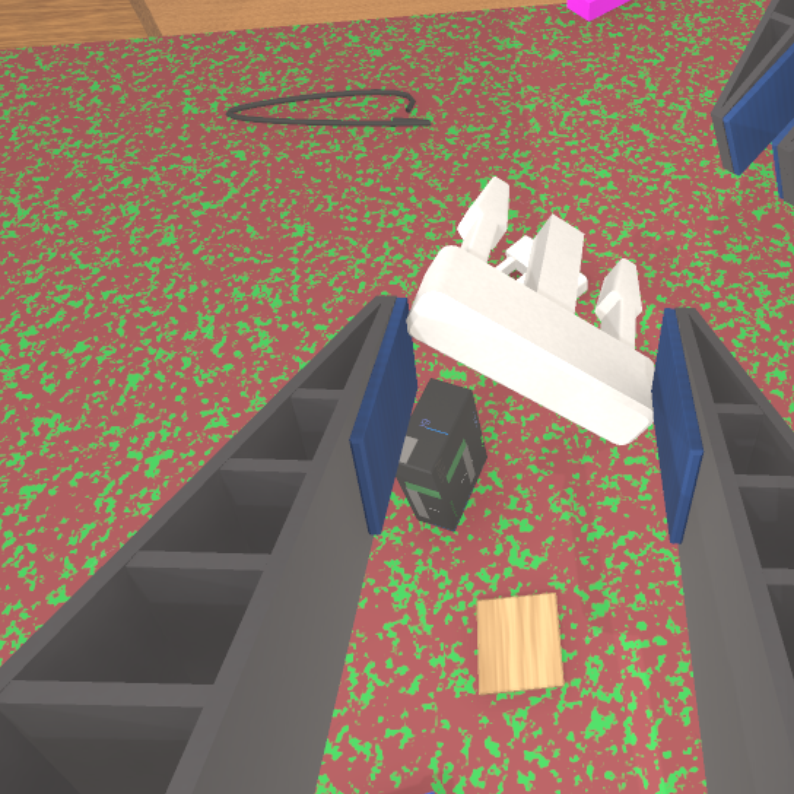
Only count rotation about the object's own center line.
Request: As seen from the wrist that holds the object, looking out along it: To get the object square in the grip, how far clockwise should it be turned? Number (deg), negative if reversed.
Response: -31
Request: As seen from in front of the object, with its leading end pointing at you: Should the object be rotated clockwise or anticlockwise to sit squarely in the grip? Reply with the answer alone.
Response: Clockwise
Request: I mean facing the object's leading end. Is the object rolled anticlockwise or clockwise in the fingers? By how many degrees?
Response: 31° anticlockwise
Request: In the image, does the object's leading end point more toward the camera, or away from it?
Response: Away
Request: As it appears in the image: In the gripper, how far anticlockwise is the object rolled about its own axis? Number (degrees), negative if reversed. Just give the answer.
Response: -31
